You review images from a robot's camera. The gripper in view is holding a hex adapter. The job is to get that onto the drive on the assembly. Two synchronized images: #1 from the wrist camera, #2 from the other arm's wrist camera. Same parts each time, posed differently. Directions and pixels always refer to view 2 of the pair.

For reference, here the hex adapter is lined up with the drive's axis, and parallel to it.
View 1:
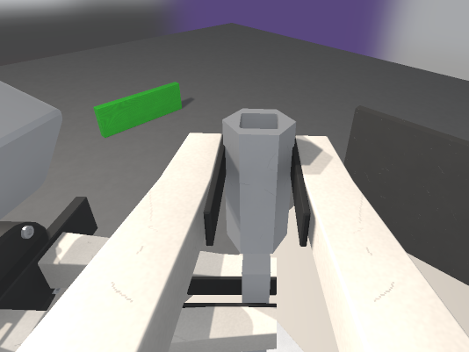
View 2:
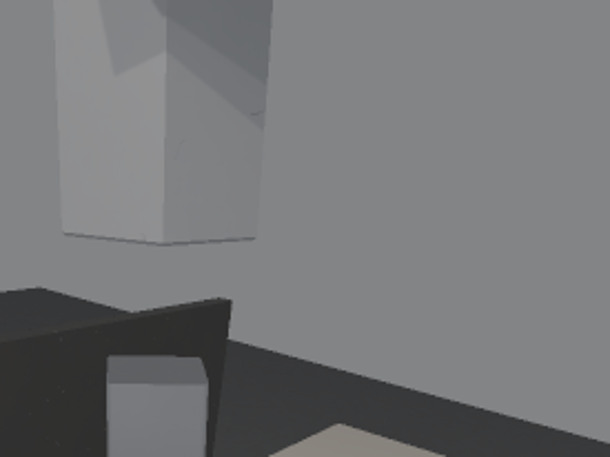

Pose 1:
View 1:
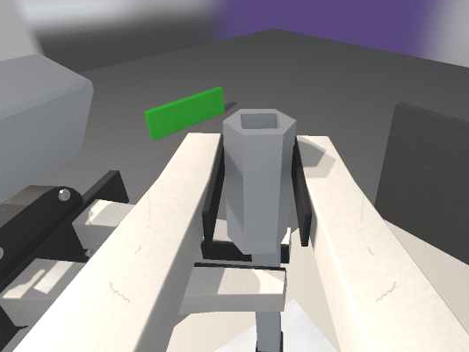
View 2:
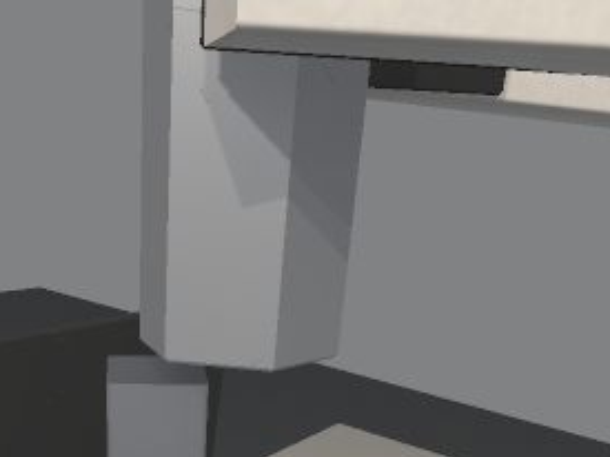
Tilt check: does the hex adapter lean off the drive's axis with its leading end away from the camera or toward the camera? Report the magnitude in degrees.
toward, 3 degrees

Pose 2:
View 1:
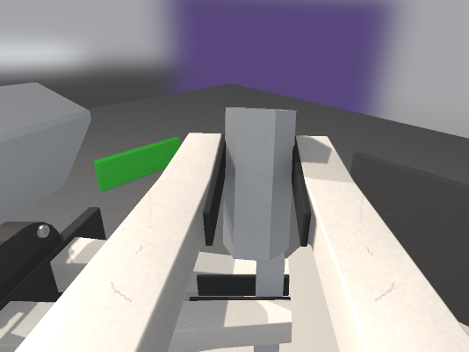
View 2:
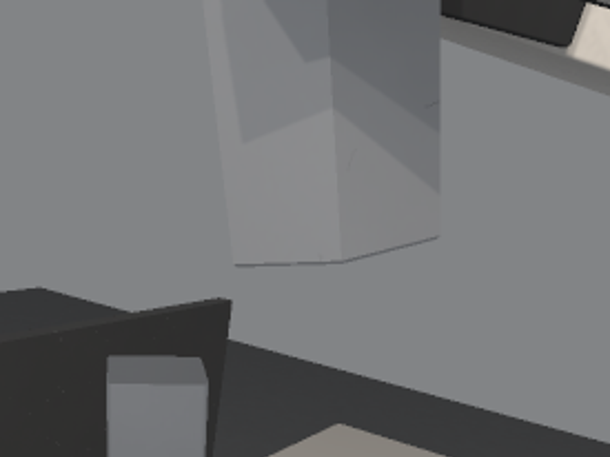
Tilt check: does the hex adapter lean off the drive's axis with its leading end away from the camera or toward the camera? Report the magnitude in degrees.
away, 1 degree

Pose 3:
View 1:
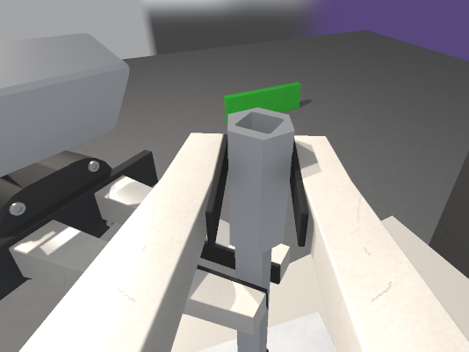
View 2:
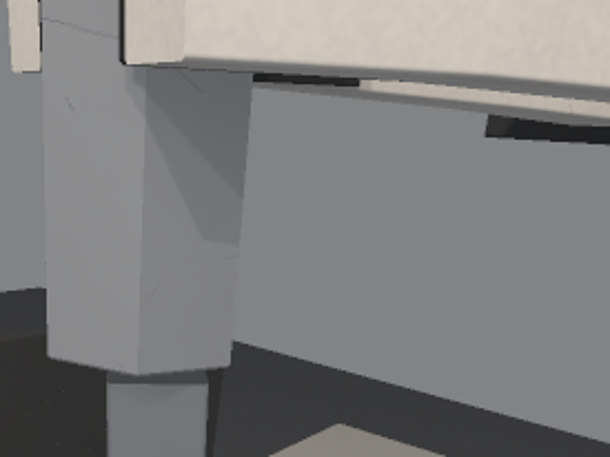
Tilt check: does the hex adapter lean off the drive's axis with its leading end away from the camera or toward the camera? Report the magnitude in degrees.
toward, 2 degrees
